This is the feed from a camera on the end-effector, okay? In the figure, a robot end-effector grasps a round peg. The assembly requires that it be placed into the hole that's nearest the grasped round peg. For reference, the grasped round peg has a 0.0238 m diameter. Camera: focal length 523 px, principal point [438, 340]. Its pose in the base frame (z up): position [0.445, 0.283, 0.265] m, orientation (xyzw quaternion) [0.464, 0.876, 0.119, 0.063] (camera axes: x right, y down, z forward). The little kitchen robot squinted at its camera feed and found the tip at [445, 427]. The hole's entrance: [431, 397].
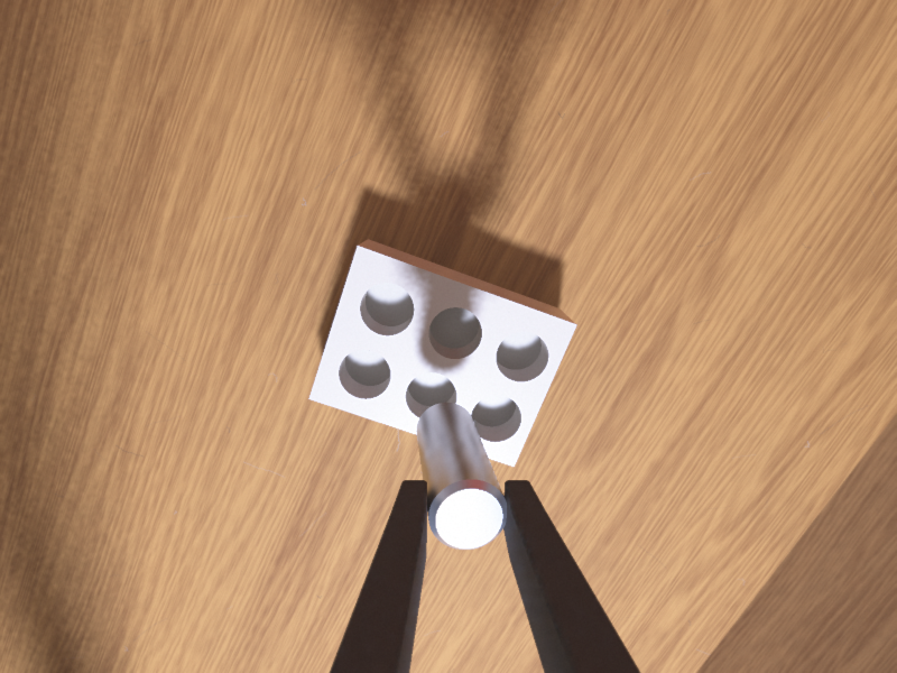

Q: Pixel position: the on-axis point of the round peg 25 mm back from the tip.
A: [452, 456]
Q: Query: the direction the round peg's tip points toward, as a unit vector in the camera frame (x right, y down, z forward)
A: [-0.10, -0.26, 0.96]
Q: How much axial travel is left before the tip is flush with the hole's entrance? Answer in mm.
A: 33.1 mm
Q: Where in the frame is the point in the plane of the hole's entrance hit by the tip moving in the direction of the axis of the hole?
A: [444, 397]
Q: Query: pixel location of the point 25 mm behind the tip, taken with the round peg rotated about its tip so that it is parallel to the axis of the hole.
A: [445, 457]
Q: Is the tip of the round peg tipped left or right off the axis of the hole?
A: left
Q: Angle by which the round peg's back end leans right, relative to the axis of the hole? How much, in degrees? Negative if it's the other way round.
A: 5.8
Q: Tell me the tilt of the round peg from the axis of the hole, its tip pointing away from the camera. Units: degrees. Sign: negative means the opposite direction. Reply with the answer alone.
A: 0.2
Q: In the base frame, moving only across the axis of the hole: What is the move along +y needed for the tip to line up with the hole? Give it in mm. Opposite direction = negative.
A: -5.1
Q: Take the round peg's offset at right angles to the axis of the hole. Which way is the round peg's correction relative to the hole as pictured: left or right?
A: Left
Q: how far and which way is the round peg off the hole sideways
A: 6.0 mm right
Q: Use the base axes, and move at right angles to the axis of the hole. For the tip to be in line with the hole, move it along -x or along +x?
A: +x
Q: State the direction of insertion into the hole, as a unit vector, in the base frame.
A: [0.00, 0.00, -1.00]
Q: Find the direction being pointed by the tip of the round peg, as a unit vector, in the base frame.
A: [0.06, -0.08, -0.99]
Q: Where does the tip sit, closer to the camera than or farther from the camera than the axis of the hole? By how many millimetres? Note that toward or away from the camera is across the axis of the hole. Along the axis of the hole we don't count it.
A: 0.2 mm farther
